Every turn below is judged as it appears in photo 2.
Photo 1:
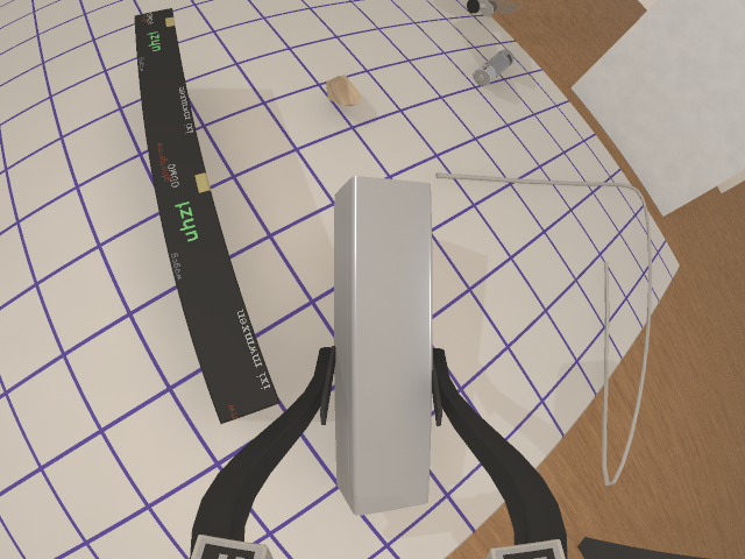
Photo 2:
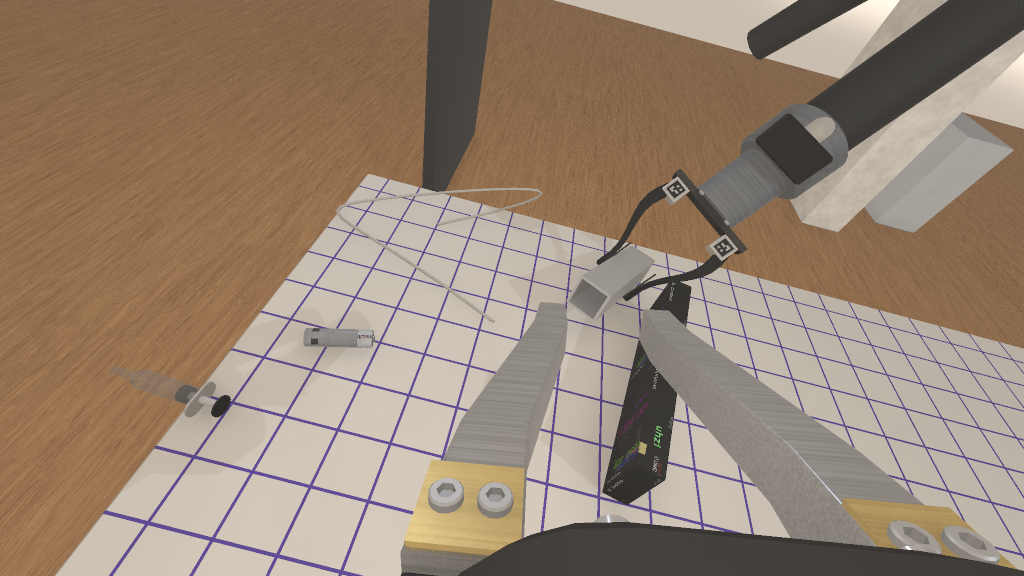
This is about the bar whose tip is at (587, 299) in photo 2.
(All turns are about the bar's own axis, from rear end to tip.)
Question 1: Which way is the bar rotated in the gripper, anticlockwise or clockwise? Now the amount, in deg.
Anticlockwise, 19.4°
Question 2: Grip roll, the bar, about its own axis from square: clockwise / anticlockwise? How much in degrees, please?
Anticlockwise, 19.4°
